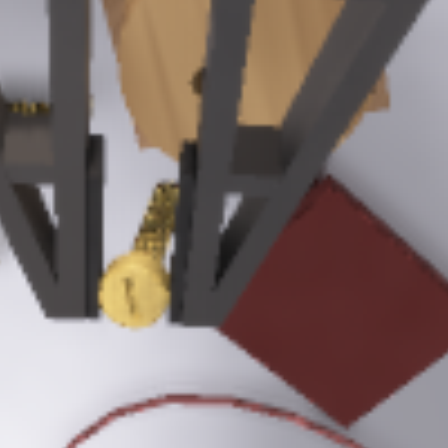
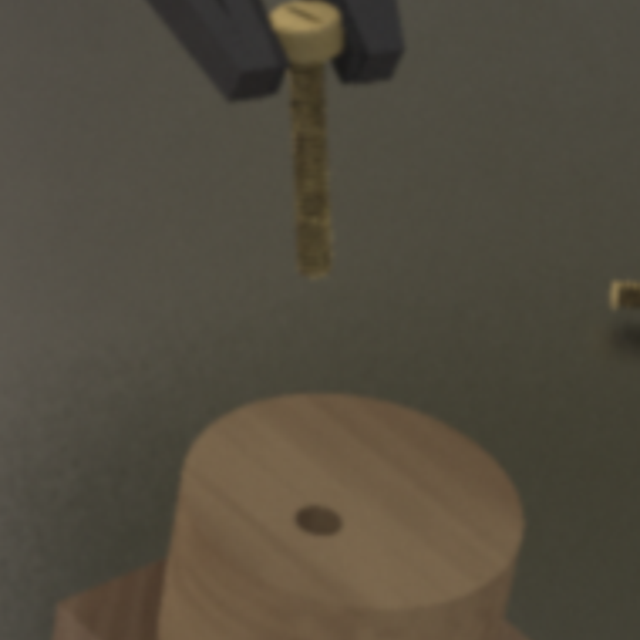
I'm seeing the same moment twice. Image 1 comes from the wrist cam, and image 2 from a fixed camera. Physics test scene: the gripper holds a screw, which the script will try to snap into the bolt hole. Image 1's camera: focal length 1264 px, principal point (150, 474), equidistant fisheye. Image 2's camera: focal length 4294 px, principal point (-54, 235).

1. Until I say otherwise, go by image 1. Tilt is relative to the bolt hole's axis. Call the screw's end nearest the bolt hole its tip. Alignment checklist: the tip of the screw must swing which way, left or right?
left

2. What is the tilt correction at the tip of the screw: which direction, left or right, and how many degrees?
Left, 6.5°

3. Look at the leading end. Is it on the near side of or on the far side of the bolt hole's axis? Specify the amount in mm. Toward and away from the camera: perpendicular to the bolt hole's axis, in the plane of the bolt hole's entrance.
near side, 1.3 mm

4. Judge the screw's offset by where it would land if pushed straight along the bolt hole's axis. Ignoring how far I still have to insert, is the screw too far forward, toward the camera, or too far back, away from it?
It's too far forward.

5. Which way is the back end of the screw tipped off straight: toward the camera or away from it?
The back end is tipped toward the camera.

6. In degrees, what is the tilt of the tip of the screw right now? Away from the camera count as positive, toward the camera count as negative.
+9.3°

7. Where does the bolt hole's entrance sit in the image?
(209, 83)

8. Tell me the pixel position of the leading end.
(168, 193)

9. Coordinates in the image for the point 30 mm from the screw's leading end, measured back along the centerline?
(133, 294)

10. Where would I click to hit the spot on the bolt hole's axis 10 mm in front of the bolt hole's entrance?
(210, 112)

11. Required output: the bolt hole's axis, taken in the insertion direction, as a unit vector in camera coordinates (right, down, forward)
[0.02, -0.68, 0.73]

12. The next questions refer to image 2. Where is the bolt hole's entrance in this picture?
(318, 520)

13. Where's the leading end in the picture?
(314, 269)

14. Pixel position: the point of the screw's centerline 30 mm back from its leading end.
(304, 25)

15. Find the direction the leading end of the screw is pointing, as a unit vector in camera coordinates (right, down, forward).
[0.08, 0.87, 0.49]

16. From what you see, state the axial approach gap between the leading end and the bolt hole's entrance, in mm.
36.0 mm

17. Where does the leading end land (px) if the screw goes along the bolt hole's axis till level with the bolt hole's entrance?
(268, 525)

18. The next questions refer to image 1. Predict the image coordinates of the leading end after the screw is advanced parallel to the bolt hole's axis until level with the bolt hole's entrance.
(170, 75)
